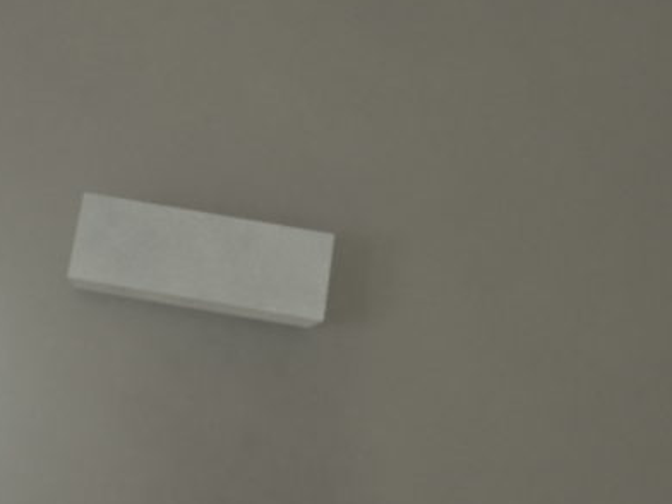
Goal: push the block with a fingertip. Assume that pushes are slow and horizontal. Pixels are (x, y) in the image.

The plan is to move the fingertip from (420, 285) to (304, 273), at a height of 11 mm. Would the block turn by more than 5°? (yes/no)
no
